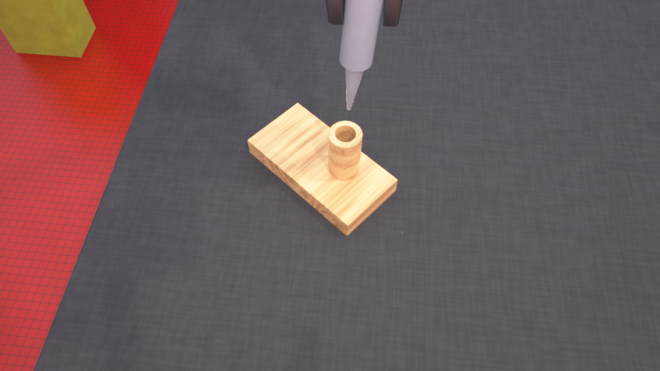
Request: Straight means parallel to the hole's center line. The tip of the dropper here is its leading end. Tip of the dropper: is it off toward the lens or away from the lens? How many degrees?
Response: Toward the lens, 5°
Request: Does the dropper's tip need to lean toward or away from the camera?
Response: It needs to lean away from the camera.
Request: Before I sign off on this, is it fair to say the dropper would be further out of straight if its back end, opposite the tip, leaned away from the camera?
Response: Yes
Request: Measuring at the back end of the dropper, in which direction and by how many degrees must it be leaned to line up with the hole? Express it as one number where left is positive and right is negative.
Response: +4°
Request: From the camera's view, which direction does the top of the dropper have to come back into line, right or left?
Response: Left
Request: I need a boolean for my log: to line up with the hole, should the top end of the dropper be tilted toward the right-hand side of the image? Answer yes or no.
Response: no
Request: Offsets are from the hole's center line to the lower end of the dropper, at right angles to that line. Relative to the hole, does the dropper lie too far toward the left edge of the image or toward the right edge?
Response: It lies too far toward the right edge.
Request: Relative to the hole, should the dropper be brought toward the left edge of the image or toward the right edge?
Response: It should be brought toward the left edge.
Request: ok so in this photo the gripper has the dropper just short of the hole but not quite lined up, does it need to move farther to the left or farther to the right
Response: farther to the left
